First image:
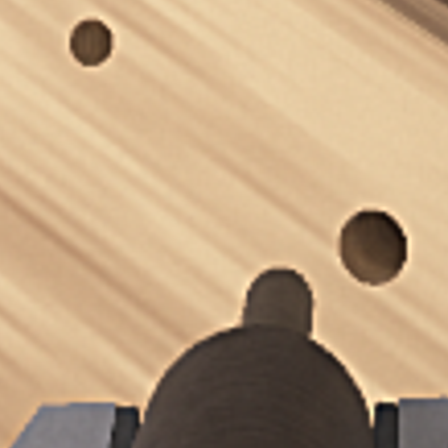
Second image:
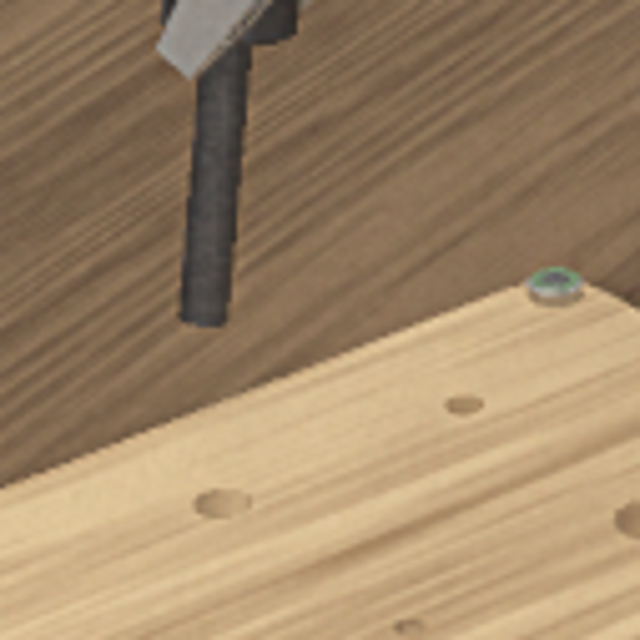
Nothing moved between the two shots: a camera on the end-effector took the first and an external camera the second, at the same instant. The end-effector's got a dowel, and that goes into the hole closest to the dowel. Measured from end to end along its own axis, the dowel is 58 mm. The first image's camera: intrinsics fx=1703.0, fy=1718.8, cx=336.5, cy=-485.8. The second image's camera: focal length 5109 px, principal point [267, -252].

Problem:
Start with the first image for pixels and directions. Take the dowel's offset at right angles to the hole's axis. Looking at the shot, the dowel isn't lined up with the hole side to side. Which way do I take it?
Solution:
Right
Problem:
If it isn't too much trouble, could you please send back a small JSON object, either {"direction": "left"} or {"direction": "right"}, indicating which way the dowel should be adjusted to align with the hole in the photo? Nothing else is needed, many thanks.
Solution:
{"direction": "right"}
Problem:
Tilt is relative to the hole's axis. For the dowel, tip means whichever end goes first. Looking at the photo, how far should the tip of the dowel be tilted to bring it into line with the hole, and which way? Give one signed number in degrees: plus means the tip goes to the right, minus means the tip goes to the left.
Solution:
13°
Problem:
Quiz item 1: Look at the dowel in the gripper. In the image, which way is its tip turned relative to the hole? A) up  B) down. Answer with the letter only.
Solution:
A
